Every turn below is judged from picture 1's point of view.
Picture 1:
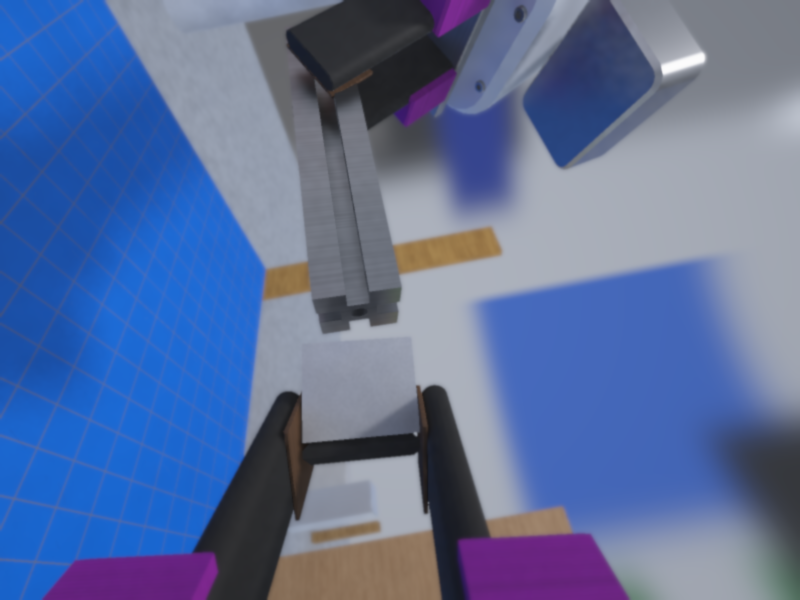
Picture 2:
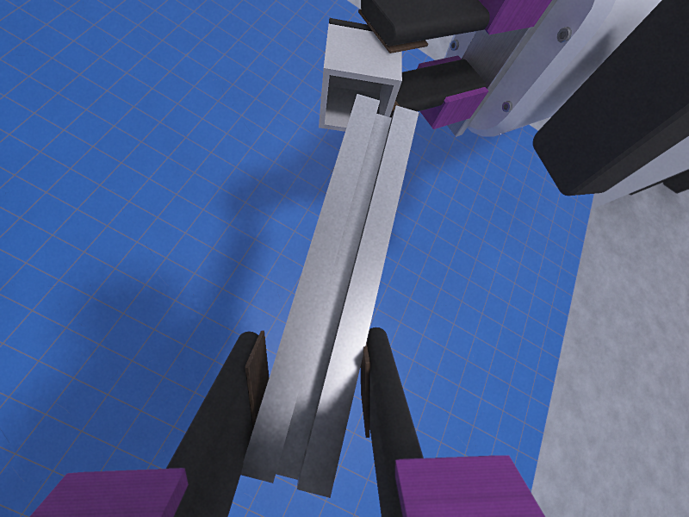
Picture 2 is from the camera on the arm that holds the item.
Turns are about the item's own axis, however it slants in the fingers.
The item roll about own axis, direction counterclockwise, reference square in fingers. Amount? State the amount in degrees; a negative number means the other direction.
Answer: 6
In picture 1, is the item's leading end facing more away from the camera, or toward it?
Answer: toward
